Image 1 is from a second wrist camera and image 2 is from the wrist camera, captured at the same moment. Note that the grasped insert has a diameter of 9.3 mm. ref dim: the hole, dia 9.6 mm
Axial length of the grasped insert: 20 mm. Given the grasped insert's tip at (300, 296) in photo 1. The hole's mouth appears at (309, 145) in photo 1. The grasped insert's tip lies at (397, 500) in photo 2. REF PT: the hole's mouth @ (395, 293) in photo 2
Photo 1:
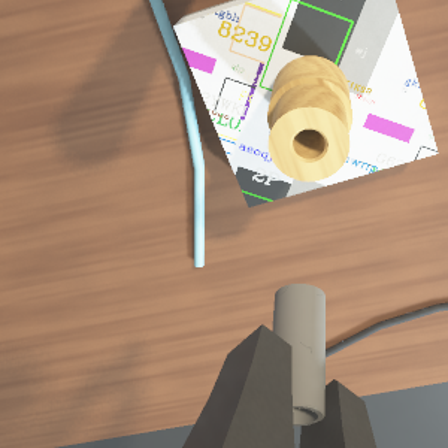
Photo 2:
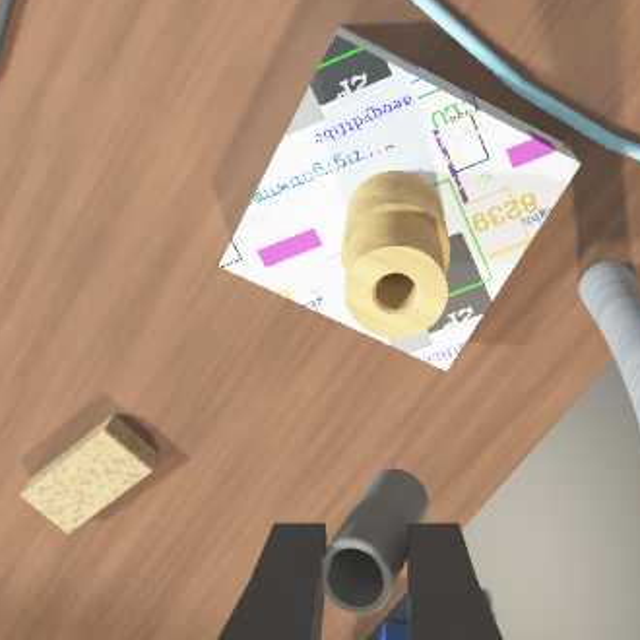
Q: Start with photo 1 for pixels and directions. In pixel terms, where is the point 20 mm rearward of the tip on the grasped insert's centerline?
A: (295, 416)
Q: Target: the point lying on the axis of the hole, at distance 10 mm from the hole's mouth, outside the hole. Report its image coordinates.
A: (308, 160)
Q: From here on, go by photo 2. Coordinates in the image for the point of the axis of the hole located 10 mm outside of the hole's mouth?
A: (396, 315)
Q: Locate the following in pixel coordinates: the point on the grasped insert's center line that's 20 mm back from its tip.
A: (354, 577)
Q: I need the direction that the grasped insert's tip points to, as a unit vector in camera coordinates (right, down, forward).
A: [0.26, -0.03, 0.97]
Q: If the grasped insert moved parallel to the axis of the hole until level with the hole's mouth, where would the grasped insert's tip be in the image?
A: (396, 289)
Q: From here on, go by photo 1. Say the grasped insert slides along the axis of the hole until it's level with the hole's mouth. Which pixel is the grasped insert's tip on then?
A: (306, 147)
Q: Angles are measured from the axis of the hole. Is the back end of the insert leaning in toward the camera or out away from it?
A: away
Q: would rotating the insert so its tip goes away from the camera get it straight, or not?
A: yes
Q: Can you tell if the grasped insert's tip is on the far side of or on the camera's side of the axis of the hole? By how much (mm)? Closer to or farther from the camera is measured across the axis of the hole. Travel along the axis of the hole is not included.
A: far side, 0.6 mm
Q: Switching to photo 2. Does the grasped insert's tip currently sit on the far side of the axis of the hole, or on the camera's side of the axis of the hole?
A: camera's side
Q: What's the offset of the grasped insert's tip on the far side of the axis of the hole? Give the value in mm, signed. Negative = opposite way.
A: -0.9
